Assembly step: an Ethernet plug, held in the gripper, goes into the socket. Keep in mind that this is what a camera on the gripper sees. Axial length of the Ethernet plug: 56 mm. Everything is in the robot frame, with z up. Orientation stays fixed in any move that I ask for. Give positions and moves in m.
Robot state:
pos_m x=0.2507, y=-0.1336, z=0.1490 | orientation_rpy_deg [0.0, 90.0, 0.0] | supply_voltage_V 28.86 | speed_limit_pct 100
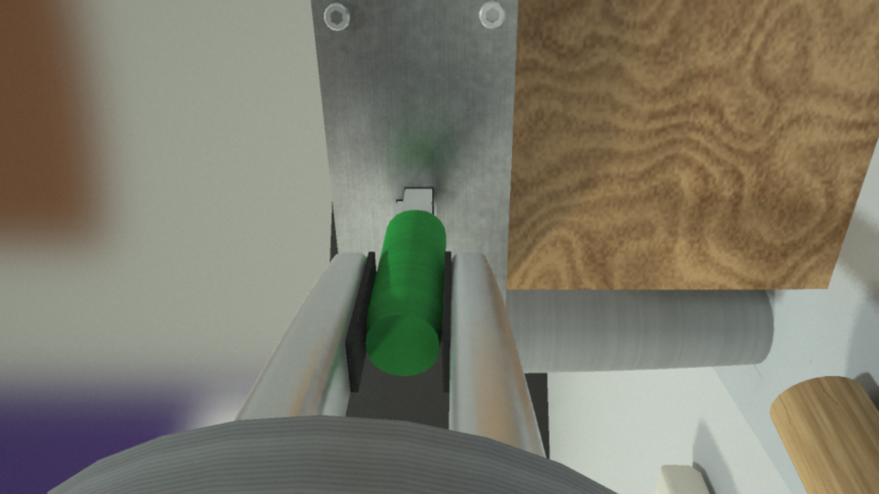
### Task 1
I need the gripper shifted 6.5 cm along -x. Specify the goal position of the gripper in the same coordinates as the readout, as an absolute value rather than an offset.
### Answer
x=0.1857, y=-0.1336, z=0.1490
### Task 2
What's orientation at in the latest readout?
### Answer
[0.0, 90.0, 0.0]
